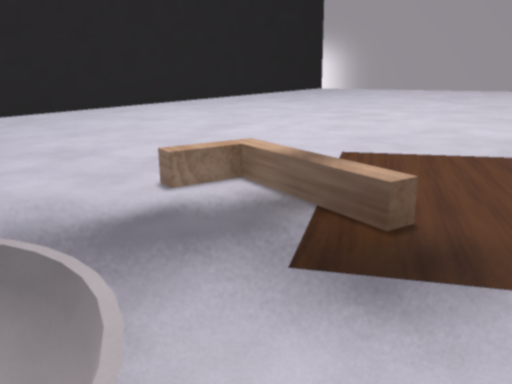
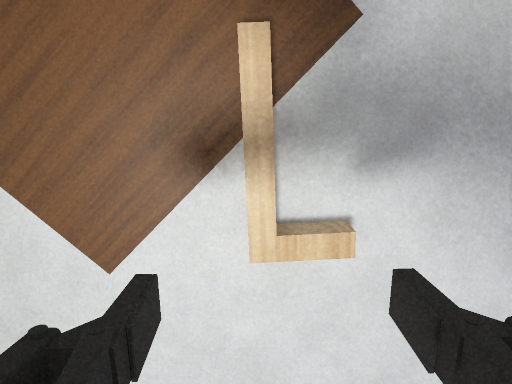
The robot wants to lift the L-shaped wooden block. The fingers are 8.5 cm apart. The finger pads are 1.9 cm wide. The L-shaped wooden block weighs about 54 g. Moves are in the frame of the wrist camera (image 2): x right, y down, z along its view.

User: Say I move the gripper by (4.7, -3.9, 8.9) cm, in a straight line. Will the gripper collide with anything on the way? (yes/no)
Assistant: no

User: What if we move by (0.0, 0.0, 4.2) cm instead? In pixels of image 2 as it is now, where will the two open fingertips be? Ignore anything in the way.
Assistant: (183, 271) and (358, 267)

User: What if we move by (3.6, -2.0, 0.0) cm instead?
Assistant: (257, 242) and (486, 237)
